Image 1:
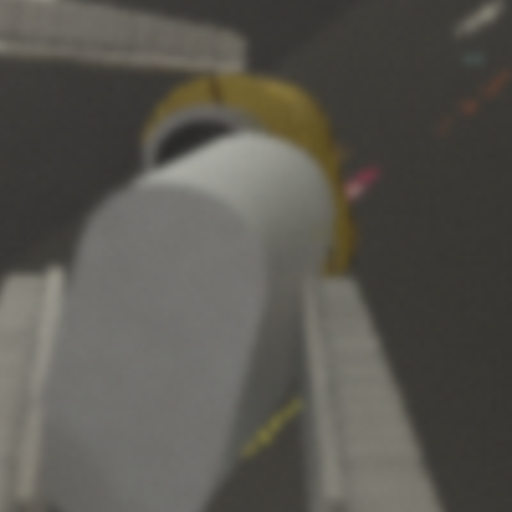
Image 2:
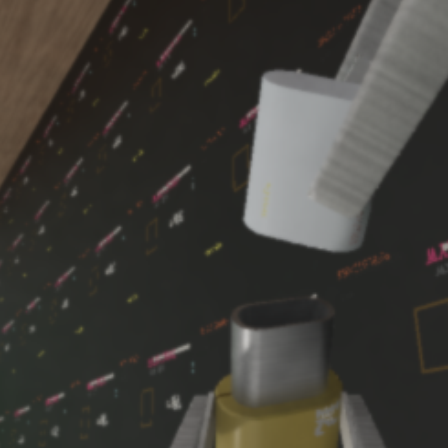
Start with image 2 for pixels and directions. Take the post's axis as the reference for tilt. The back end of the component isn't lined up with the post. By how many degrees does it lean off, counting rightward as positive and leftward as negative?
+6°

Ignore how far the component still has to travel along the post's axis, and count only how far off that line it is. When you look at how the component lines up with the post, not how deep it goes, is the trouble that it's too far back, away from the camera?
Yes

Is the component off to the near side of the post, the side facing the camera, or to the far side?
far

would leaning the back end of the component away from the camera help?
yes

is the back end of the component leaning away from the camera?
no

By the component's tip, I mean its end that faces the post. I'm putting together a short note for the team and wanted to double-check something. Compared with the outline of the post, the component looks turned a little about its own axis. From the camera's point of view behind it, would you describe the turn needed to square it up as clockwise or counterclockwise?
Counterclockwise

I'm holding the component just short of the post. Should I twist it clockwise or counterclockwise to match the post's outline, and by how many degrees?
Counterclockwise, 30 degrees.

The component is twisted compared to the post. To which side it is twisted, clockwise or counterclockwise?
Clockwise

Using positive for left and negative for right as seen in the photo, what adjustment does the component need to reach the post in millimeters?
+3.5 mm

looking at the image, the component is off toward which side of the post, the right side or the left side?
the right side

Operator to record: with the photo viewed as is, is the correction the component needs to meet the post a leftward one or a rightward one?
Leftward

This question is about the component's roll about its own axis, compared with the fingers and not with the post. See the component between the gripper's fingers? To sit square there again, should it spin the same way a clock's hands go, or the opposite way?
It should spin the opposite way to a clock's hands, by 15°.
